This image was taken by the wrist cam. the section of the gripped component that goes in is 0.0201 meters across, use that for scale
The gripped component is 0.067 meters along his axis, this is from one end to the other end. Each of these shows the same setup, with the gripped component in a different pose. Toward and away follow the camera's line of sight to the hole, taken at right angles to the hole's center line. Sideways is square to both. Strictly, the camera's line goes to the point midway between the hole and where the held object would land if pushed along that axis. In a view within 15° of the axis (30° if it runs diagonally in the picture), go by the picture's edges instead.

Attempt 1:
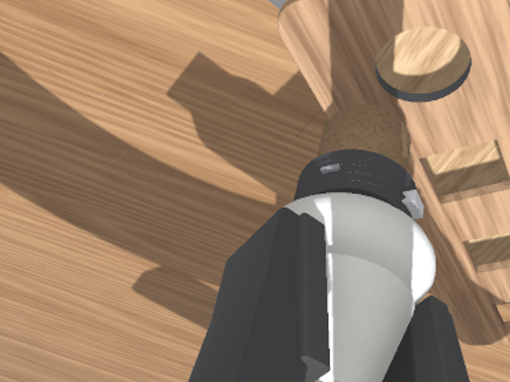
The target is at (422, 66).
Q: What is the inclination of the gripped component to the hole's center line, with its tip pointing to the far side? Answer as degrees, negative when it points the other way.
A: 4
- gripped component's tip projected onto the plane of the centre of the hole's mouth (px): (368, 108)

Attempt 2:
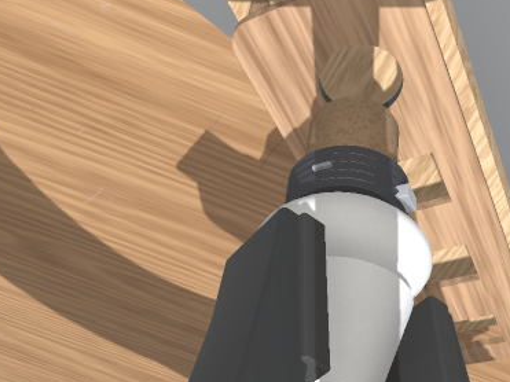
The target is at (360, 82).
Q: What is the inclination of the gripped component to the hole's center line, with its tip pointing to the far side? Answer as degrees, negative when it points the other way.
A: -6
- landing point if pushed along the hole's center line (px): (357, 74)

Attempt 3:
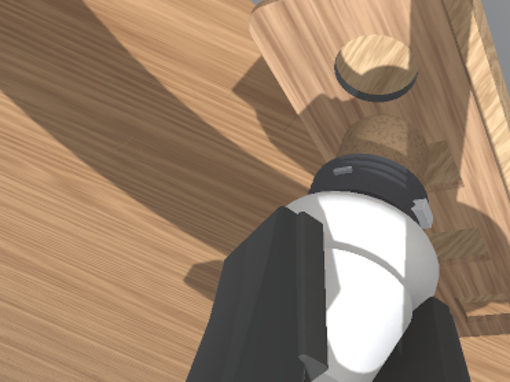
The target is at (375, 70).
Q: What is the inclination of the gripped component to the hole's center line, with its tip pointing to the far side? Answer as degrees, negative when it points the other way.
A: 6
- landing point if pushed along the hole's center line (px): (396, 77)

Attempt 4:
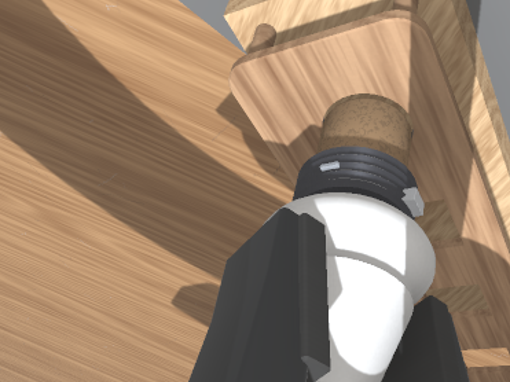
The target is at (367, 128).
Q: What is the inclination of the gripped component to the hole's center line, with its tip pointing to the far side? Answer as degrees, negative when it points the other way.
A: 0
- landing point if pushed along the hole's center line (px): (367, 128)

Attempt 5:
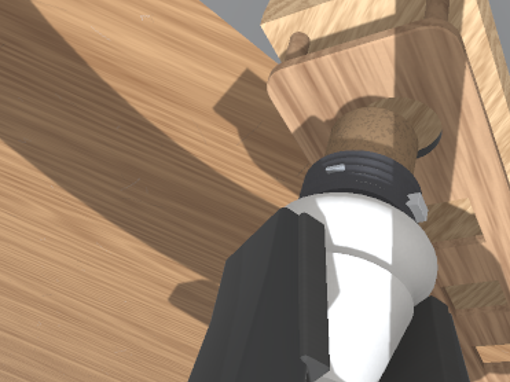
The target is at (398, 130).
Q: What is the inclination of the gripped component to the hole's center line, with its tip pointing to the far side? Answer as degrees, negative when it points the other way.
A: 2
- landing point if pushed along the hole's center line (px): (378, 114)

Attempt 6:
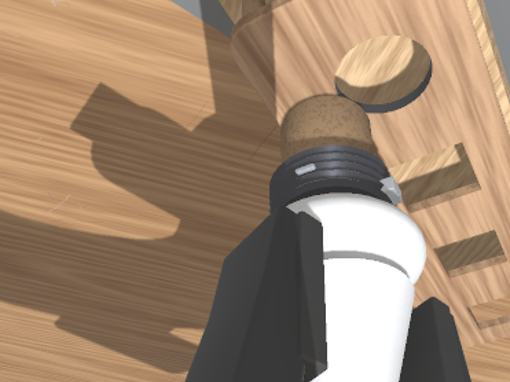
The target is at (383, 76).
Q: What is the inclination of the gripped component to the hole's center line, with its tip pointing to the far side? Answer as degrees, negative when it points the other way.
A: -1
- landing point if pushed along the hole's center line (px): (324, 124)

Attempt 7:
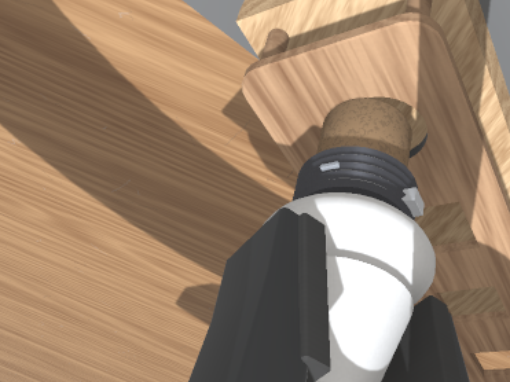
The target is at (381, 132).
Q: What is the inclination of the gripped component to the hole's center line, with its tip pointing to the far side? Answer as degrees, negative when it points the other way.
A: 0
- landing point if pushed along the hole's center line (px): (367, 130)

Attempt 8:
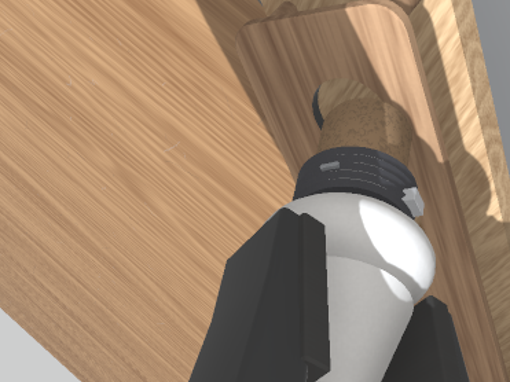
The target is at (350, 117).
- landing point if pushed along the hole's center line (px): (374, 120)
